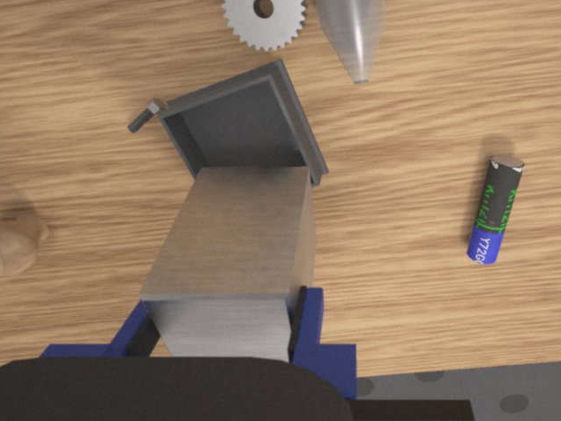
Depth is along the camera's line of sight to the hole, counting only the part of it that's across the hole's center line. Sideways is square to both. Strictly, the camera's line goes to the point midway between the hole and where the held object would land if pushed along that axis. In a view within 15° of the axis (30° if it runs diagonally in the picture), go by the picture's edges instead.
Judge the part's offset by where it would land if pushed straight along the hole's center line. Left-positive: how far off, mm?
-18 mm

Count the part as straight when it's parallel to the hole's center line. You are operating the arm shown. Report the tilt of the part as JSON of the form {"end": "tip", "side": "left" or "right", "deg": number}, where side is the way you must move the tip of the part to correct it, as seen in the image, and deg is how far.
{"end": "tip", "side": "right", "deg": 7}

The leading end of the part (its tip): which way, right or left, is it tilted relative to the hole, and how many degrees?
Left, 7°

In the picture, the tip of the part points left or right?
left

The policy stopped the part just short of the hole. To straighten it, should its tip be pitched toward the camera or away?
Its tip should be pitched away from the camera.

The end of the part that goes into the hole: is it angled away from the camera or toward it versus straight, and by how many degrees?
Toward the camera, 10°

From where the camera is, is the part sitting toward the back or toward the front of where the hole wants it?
back

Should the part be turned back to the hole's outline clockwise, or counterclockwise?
counterclockwise
